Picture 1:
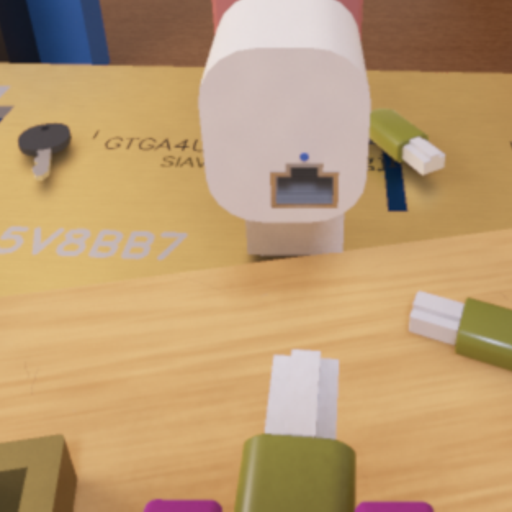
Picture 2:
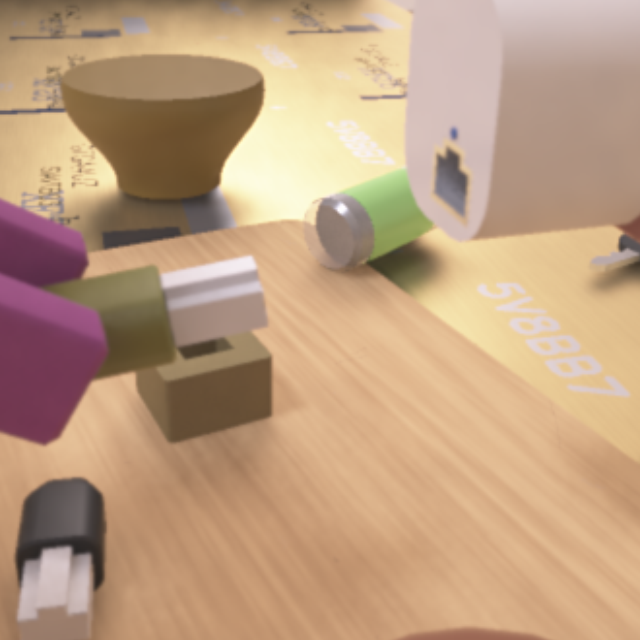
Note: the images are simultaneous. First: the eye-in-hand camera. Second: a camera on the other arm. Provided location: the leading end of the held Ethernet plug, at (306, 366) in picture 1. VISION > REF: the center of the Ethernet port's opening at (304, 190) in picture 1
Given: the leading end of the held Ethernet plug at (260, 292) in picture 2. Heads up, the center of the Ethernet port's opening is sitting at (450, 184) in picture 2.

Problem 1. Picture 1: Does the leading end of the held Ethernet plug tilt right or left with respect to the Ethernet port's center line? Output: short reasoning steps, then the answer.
Leading end at (306, 366)
20 mm back along its center line: (297, 484)
If it were straight, that would be at (306, 475)
The difference has a component of 9.5 px left
At about 6.39 px/mm, that's 9.5 / 6.39 = 1.5 mm
Its rear end leans asin(1.5 / 20) = 4° that way, so its leading end points right
Final answer: Right
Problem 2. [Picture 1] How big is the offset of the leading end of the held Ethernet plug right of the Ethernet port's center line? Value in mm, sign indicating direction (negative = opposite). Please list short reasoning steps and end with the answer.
Leading end at (306, 366), Ethernet port at (304, 190)
Gap along the axis ≈ 32.4 mm
Pushed straight in, it lands at (306, 244)
Its miss has a component of 1.7 px right
Scale that way ≈ 4.53 px/mm
Offset = 1.7 / 4.53 = 0.4 mm
Final answer: 0.4
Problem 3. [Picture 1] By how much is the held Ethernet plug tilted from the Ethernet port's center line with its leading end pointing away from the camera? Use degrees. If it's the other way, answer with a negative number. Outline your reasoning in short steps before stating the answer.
If it were straight, the held Ethernet plug would be seen about 52° from end-on
It's seen about 60° from end-on
Its rear end leans 60 - 52 = 8° away from the camera, so its leading end points toward the camera
Final answer: -8
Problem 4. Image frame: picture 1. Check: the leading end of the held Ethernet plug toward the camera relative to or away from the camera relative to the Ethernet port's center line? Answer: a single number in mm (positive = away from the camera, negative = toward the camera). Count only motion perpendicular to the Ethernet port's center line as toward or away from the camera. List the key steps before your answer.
Picture 1: leading end at (306, 366), Ethernet port at (304, 190)
Picture 2: leading end at (260, 292), Ethernet port at (450, 184)
Let g be the gap along the axis, d the offset away from picture 1's camera, and s the offset to the right in picture 1
s ≈ 0.4 mm
In picture 1 it looks 31.9 mm out along the axis: 0.6 g + 0.8 d = 31.9
In picture 2 it looks 31.6 mm out along the axis: 0.91 g + 0.15 d - 0.39 s = 31.6
Solving: g = 32.3 mm, d = 15.6 mm
Final answer: 15.6
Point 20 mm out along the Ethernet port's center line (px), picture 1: (304, 255)
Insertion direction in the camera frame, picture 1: [0.01, -0.51, 0.86]
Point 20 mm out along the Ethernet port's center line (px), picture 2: (335, 194)
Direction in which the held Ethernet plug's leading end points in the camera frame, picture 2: [0.96, -0.21, 0.17]
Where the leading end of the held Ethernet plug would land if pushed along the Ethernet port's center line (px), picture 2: (444, 270)
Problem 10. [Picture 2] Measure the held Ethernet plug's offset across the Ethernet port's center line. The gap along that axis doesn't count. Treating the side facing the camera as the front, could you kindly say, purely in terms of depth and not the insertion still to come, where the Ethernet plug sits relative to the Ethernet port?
Behind it
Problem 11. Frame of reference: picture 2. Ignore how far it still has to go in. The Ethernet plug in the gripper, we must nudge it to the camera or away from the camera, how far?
To the camera, 6.0 mm.
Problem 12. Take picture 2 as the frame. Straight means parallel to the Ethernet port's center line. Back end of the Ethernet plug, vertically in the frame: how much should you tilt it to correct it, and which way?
6°, up
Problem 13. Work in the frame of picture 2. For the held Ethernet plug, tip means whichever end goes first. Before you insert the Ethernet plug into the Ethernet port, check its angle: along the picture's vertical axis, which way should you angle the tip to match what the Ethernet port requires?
Down
